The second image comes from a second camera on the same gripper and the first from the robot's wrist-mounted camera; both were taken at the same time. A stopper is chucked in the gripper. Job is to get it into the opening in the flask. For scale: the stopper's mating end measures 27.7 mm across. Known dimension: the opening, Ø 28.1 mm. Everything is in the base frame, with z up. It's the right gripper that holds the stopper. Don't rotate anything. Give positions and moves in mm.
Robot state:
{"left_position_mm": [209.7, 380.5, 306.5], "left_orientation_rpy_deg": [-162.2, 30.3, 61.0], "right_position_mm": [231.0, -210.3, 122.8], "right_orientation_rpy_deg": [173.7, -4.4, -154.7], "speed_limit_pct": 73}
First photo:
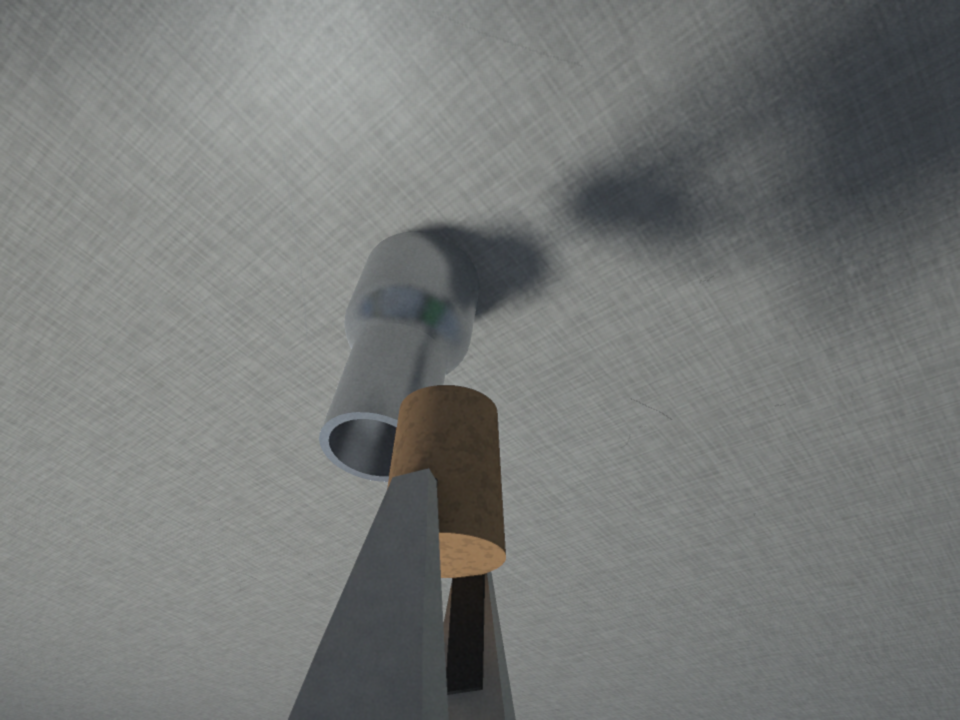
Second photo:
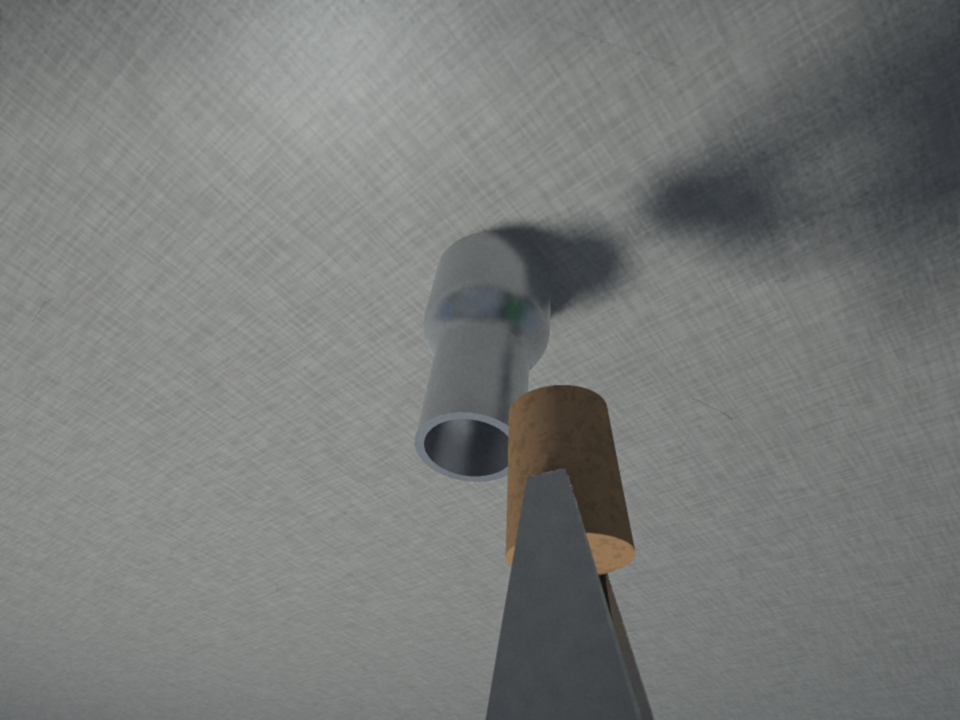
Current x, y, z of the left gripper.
[209.7, 380.5, 306.5]
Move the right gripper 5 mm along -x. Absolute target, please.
[226.0, -210.3, 122.8]
